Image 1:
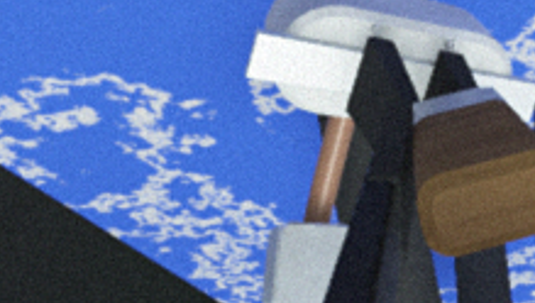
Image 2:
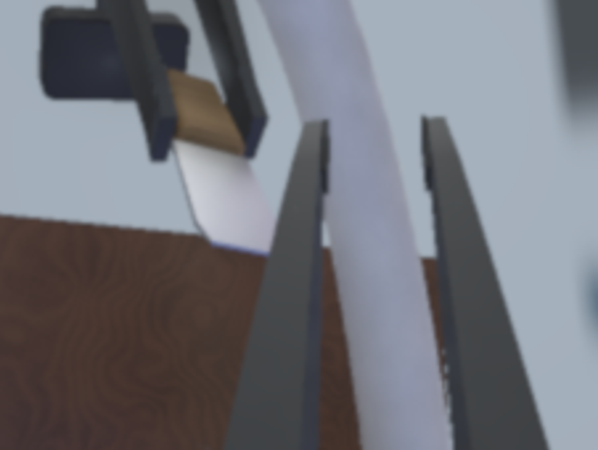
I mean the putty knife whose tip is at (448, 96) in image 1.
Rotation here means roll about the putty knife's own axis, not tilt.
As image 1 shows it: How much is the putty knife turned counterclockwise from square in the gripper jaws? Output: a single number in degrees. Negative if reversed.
13

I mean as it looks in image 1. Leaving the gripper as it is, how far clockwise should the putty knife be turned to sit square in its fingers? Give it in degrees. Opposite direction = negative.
13
